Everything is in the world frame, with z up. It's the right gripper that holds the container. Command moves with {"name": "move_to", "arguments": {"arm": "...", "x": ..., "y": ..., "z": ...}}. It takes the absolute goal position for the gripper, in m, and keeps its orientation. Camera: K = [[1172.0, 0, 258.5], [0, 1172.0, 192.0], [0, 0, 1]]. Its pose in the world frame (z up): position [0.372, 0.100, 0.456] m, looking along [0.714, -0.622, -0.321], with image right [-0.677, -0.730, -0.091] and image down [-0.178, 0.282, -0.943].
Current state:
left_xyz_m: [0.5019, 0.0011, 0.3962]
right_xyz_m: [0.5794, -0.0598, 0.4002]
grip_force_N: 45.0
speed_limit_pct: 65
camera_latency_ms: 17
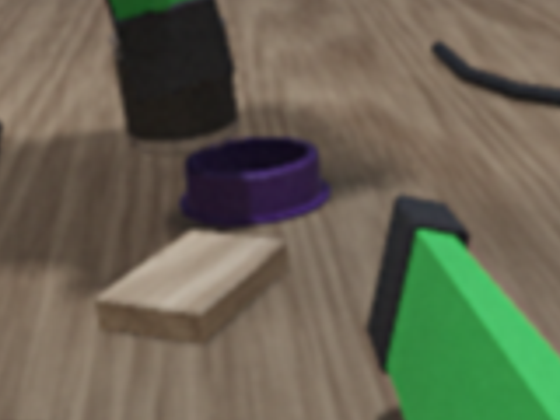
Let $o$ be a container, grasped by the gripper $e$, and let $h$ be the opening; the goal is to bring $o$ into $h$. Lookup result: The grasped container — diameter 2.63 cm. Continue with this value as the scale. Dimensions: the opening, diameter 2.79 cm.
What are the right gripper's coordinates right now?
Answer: [0.5794, -0.0598, 0.4002]

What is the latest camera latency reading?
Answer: 17 ms
